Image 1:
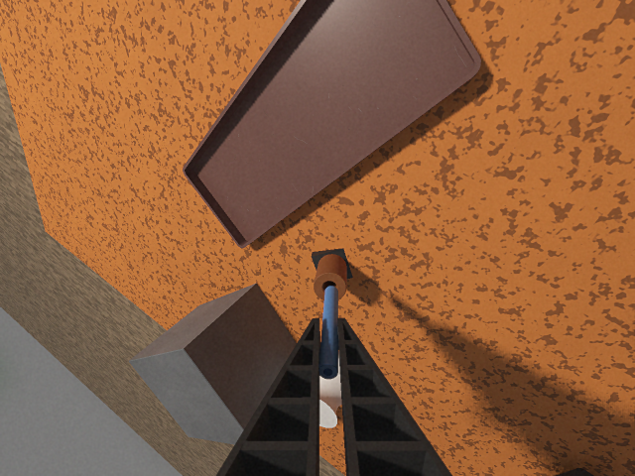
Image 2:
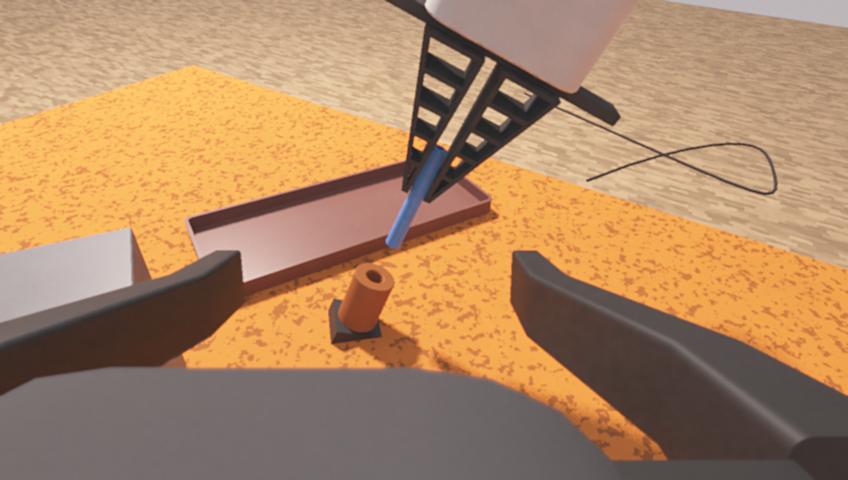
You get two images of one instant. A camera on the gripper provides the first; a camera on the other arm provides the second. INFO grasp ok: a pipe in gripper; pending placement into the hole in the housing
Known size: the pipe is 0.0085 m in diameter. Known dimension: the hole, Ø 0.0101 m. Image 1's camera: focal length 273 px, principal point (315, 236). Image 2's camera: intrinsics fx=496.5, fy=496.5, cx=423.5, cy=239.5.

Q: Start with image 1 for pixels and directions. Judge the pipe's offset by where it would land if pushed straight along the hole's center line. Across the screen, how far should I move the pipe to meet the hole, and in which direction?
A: 1.5 mm to the left
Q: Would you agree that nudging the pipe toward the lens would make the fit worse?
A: Yes
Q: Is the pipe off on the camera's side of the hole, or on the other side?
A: the camera's side
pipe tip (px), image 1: (331, 291)
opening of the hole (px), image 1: (329, 287)
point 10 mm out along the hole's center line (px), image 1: (328, 295)
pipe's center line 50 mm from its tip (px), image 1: (329, 348)
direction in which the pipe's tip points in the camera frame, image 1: [0.08, -0.34, 0.94]
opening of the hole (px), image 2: (375, 276)
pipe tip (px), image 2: (392, 243)
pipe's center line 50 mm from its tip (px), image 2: (428, 170)
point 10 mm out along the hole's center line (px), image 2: (381, 263)
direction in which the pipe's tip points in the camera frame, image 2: [-0.40, 0.76, 0.51]
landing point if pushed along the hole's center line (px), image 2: (381, 269)
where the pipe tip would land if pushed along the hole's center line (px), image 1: (333, 277)
